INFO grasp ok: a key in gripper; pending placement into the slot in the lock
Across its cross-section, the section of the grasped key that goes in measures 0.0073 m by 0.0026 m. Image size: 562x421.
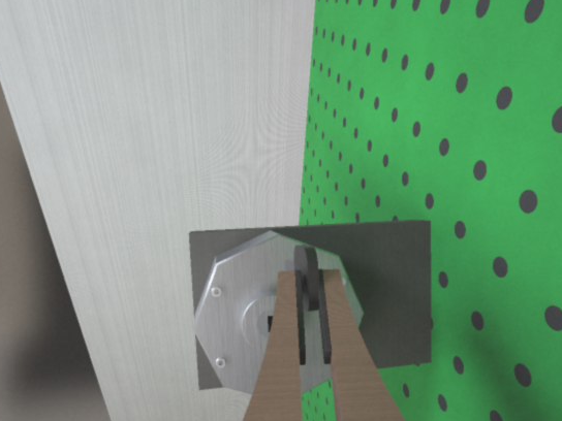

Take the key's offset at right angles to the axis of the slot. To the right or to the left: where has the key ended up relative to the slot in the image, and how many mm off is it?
To the right, 7.1 mm

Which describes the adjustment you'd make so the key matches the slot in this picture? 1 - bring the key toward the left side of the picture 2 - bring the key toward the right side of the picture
1

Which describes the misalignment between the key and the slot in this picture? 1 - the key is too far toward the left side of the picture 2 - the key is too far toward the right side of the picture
2

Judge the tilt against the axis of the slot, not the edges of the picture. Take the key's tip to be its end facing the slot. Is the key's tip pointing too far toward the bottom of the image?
Yes

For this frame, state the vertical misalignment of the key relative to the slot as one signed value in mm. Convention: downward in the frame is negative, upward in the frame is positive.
+27.2 mm

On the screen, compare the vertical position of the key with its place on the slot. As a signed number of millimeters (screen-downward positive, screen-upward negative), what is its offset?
-27.2 mm
